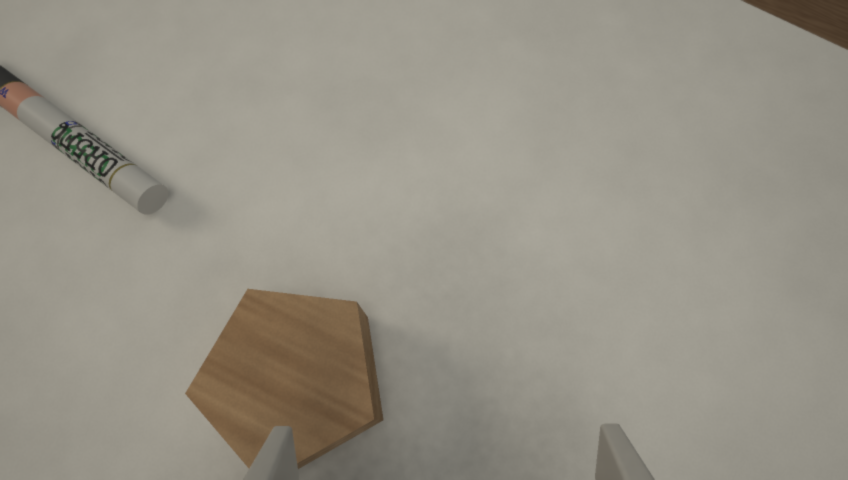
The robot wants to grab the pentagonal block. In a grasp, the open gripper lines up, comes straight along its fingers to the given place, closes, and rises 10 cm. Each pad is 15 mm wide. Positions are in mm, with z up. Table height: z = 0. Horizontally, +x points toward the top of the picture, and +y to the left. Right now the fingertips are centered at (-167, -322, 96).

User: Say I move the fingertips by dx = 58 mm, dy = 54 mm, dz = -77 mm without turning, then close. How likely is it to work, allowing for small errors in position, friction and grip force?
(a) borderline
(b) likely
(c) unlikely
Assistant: b

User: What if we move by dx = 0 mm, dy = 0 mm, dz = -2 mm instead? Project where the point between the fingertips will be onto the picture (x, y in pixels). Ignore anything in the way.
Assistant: (445, 453)

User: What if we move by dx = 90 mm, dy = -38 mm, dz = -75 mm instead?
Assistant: (533, 209)

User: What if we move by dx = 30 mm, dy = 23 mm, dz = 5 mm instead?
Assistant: (344, 315)

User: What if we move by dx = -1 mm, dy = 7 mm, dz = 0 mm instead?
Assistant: (411, 458)

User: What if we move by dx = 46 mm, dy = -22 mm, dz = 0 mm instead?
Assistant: (532, 252)

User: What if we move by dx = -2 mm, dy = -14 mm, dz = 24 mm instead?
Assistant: (526, 472)

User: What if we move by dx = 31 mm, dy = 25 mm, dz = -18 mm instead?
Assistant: (353, 326)
